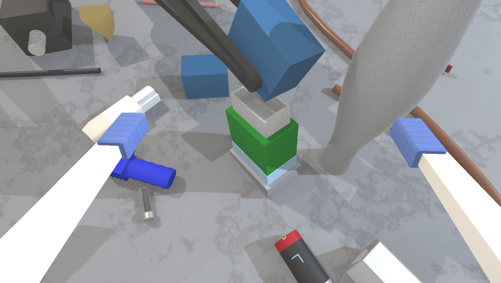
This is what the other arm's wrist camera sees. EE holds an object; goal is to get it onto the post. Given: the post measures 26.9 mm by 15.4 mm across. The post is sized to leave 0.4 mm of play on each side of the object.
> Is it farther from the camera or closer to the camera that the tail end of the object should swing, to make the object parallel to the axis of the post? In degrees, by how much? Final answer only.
farther, 15°
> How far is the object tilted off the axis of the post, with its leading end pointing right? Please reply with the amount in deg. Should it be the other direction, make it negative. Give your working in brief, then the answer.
Leading end at (260, 67)
20 mm back along its center line: (279, 33)
If it were straight, that would be at (257, 23)
The difference has a component of 21.1 px right
At about 2.69 px/mm, that's 21.1 / 2.69 = 7.8 mm
Its tail end leans asin(7.8 / 20) = 23° that way, so its leading end points left
Answer: -23
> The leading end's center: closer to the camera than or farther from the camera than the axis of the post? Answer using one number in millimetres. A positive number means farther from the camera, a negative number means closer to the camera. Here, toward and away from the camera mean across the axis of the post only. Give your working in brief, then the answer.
Leading end at (260, 67), post at (259, 99)
Gap along the axis ≈ 17.7 mm
Pushed straight on, it lands at (262, 97)
Its miss has a component of 1.9 px farther from the camera
Scale that way ≈ 1.45 px/mm
Offset = 1.9 / 1.45 = 1.3 mm
Answer: +1.3
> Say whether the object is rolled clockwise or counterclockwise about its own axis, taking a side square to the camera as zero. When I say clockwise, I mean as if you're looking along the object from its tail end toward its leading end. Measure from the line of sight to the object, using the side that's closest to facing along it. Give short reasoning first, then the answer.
Across its leading end, its midline runs from (240, 41) to (280, 94)
Square to the camera, that would run from (229, 49) to (290, 85)
So it's rolled about 30° clockwise
Answer: clockwise
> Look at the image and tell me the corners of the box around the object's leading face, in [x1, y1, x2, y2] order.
[223, 35, 295, 102]
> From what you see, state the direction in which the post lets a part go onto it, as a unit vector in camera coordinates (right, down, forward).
[0.08, 0.62, 0.78]
